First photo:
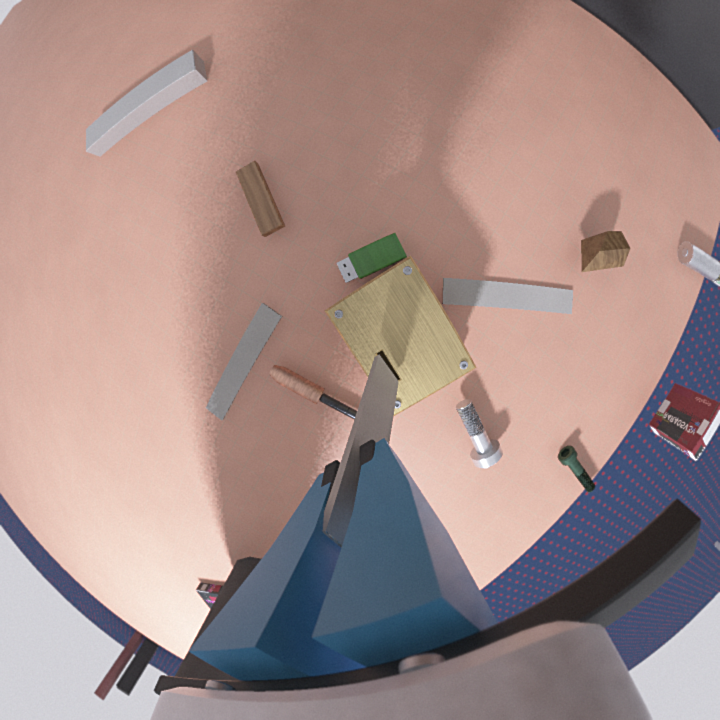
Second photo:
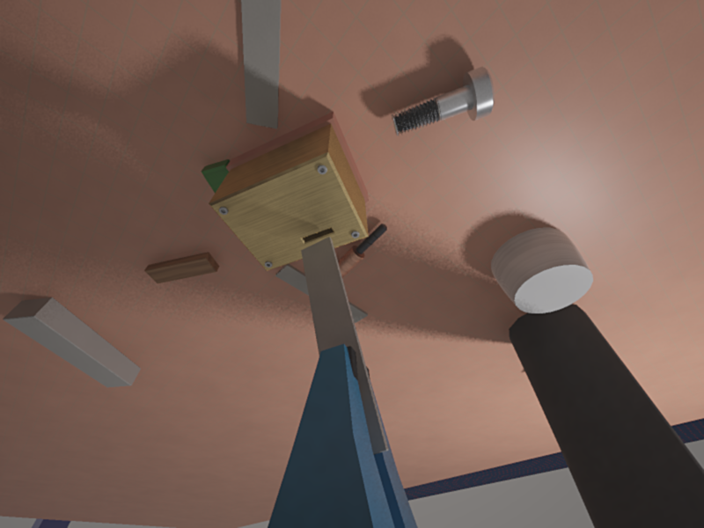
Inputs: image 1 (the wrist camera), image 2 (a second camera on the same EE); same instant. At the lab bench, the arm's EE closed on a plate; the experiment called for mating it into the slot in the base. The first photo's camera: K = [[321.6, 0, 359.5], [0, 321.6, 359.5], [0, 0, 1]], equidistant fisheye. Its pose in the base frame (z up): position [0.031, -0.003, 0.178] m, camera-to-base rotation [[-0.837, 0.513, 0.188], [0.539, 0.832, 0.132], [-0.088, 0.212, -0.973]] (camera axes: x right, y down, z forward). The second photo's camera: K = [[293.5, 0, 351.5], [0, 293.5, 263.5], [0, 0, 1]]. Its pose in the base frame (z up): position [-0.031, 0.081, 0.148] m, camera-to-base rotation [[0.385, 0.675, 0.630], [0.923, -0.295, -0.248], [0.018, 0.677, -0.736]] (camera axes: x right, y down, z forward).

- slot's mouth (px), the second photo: (317, 235)
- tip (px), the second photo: (316, 244)
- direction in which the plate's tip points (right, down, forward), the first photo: [0.17, -0.43, 0.89]
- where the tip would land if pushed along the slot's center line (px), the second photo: (317, 237)
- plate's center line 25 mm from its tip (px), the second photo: (324, 282)
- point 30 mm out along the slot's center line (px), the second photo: (313, 275)
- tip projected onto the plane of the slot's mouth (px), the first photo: (386, 366)
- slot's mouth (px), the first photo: (388, 366)
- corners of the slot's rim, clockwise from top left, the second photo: (301, 238), (331, 228), (333, 232), (304, 243)
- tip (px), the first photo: (386, 369)
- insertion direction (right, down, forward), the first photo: [0.09, -0.21, 0.97]
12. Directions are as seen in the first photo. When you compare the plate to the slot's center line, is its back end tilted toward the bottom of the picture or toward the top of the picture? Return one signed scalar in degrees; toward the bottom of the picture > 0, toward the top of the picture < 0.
13
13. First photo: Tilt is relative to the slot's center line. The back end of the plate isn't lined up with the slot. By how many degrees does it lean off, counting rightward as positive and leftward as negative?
-5°
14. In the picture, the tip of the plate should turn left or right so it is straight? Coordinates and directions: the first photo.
left
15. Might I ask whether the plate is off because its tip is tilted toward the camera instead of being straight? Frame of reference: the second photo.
Yes
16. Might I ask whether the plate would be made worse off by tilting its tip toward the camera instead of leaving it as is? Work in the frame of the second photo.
Yes
